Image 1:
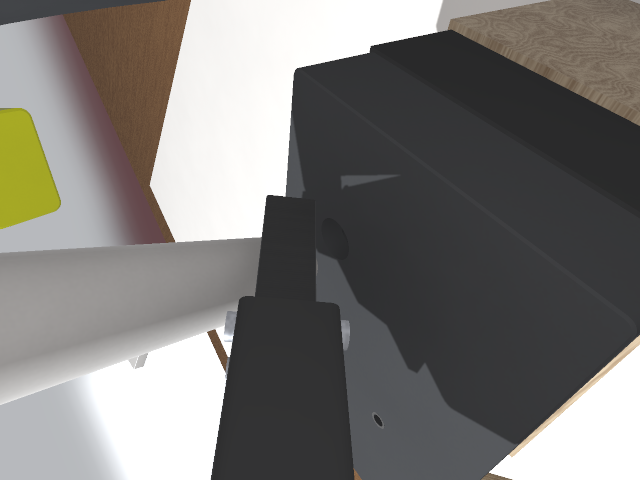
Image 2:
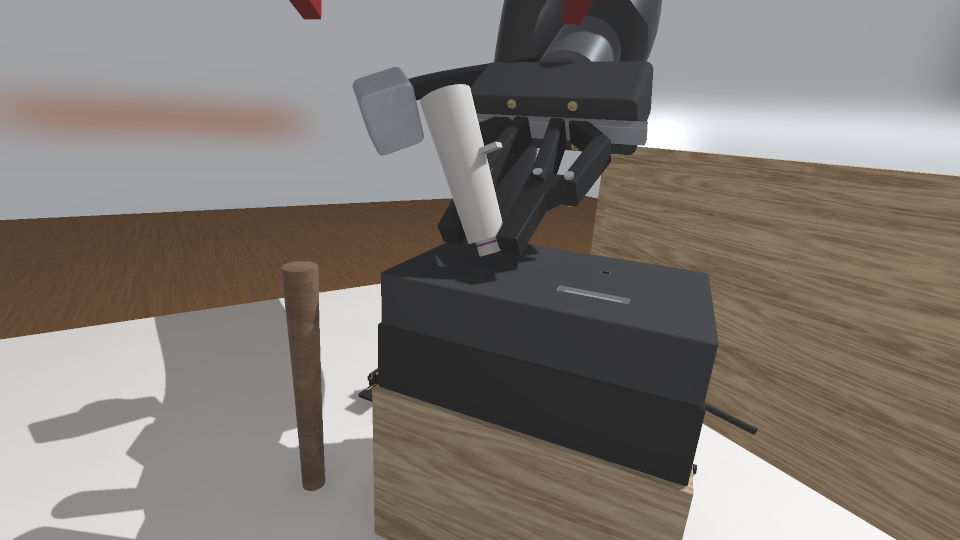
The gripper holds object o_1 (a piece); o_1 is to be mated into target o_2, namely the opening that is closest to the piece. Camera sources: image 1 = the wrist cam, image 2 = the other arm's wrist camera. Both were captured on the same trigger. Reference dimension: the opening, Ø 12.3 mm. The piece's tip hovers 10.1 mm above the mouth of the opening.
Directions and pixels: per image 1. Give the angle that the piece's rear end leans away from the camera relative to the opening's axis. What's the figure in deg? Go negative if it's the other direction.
-22
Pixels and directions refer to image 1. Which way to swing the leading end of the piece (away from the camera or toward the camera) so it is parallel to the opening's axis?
toward
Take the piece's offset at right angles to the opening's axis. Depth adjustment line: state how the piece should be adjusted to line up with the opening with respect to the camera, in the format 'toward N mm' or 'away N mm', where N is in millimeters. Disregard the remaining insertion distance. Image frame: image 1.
toward 3.7 mm
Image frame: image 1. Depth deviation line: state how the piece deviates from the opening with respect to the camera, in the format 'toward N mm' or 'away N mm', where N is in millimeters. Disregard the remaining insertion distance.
away 3.7 mm
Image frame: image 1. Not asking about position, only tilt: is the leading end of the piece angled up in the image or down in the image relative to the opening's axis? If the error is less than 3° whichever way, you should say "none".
down
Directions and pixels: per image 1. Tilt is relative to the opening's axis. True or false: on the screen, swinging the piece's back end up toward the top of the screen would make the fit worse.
True
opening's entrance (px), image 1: (334, 239)
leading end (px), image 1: (303, 265)
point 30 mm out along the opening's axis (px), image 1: (236, 283)
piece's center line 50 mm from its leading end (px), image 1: (122, 301)
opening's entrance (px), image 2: (480, 272)
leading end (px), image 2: (491, 253)
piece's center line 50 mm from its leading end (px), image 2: (459, 145)
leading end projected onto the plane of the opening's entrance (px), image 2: (489, 274)
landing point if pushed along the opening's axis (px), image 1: (333, 251)
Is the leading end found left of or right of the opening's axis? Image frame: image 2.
right
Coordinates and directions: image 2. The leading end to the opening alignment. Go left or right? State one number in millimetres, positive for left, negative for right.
4.5
